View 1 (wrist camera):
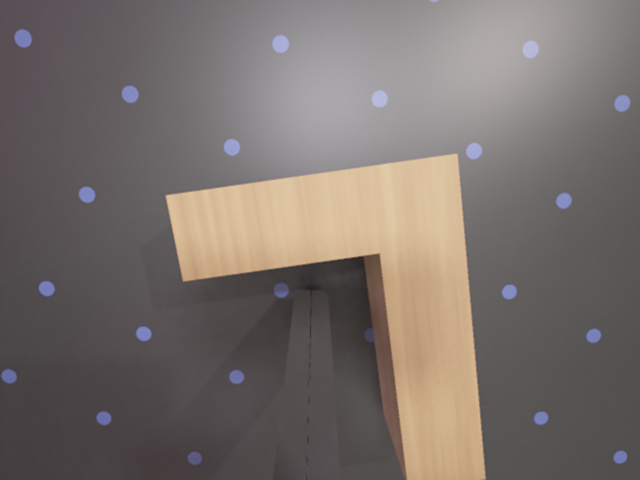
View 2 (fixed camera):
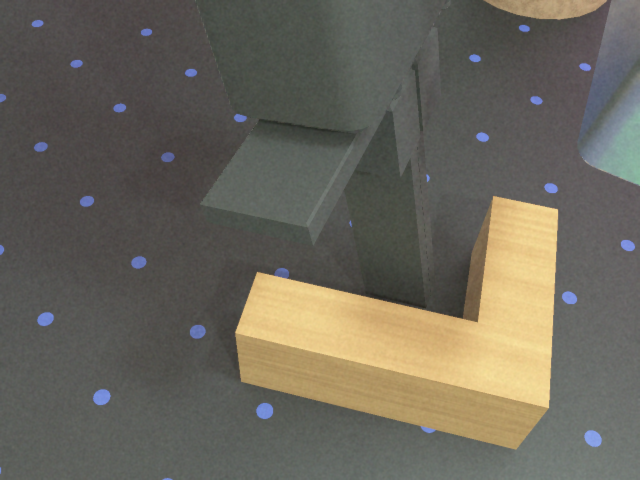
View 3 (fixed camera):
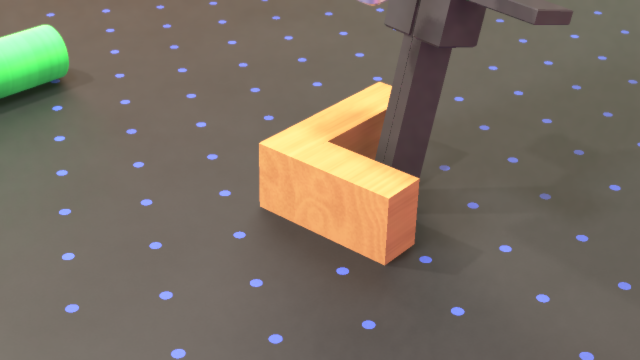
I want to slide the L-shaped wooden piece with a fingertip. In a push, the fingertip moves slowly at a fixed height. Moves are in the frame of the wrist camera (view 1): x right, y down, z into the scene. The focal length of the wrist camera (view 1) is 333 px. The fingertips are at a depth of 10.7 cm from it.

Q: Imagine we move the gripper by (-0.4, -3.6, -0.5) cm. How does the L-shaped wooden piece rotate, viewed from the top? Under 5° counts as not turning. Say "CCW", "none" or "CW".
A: CW
